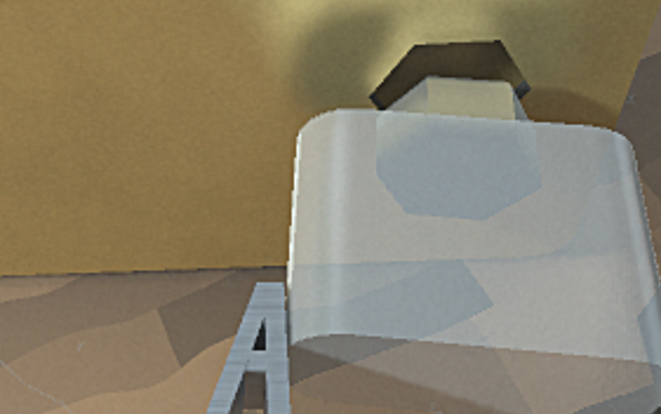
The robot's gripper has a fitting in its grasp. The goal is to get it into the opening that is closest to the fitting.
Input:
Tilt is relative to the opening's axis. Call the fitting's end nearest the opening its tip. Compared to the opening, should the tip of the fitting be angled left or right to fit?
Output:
Left.
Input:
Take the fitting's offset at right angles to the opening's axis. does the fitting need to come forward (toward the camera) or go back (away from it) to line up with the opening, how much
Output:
forward, 3 mm
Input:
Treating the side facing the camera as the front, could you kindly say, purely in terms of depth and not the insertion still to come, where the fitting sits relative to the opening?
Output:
Behind it
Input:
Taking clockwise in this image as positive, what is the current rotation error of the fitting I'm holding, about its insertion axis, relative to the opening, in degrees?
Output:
+4°
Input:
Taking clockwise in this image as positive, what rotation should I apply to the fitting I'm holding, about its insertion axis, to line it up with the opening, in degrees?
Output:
-4°
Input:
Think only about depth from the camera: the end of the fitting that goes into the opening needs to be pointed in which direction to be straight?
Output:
Away from the camera
